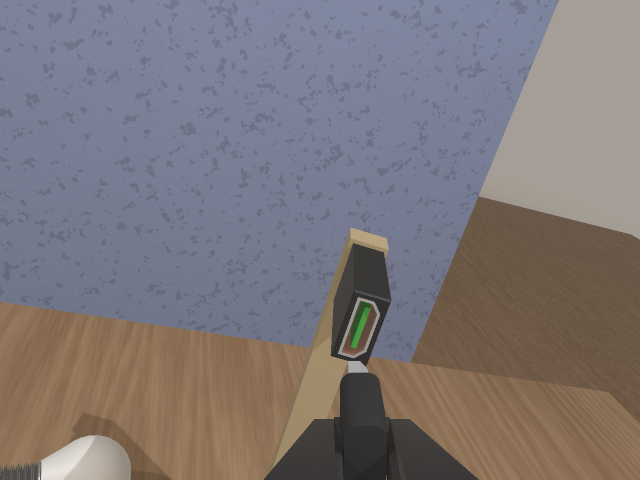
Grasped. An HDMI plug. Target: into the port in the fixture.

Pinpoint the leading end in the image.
(357, 388)
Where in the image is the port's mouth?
(360, 329)
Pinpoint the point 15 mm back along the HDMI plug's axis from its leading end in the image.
(360, 425)
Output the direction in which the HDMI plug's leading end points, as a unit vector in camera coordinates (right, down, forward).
[0.01, -0.23, 0.97]
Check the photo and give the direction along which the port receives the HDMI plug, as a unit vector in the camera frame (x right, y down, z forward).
[0.04, -0.33, 0.94]
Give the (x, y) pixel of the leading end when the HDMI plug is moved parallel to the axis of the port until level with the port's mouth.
(356, 367)
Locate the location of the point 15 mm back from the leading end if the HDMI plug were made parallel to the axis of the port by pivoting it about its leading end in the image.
(358, 431)
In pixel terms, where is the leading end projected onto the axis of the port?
(361, 348)
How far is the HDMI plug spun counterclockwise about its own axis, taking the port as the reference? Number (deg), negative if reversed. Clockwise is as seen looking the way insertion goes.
+17
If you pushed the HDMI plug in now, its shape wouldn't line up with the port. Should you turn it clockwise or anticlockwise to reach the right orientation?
Turn it clockwise.
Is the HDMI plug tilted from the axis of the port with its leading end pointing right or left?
left
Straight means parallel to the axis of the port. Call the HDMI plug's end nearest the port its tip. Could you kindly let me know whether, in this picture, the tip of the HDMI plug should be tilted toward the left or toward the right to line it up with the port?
The tip should be tilted toward the right.
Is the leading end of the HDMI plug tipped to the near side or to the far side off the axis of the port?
far side
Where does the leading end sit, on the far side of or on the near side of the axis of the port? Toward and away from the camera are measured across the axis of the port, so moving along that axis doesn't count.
far side
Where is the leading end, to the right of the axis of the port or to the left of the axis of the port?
left
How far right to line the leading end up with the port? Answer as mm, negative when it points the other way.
+1.2
